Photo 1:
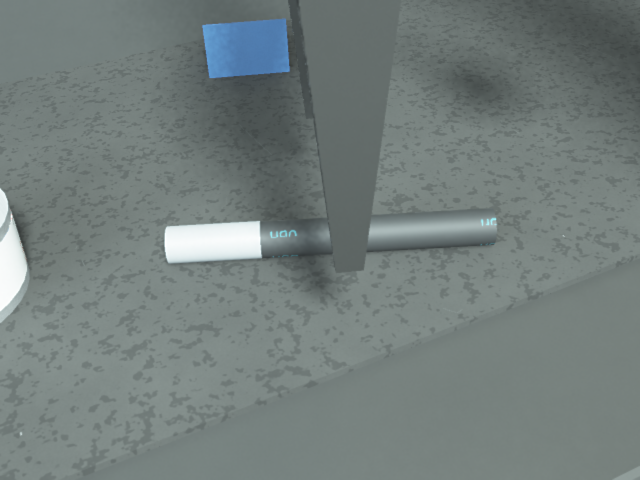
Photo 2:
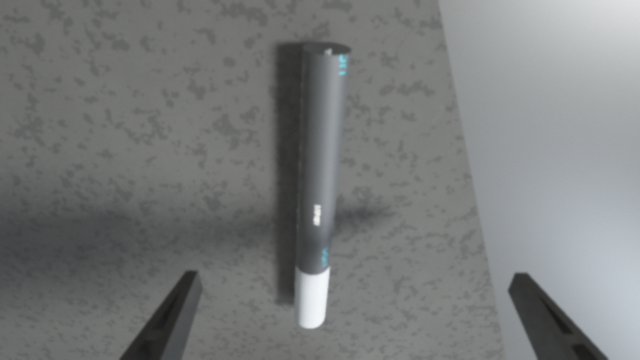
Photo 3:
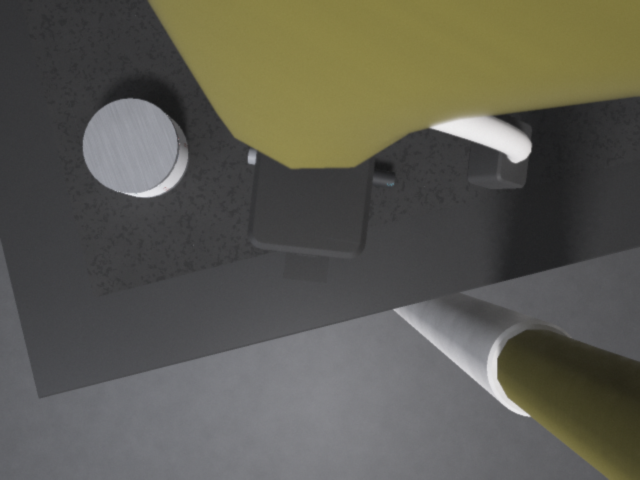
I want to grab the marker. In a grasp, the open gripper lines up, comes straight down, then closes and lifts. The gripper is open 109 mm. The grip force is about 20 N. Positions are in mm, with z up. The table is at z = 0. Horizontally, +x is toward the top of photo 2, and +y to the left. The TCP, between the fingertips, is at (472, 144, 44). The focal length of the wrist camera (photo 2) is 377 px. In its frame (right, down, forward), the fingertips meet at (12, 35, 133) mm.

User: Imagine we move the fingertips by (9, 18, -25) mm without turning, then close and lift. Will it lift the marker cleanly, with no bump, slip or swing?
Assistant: No.

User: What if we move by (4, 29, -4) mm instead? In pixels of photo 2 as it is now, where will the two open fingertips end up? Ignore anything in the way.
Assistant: (121, 262) and (427, 264)

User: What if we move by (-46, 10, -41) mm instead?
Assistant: (219, 278) and (433, 280)

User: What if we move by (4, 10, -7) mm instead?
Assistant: (177, 256) and (478, 258)
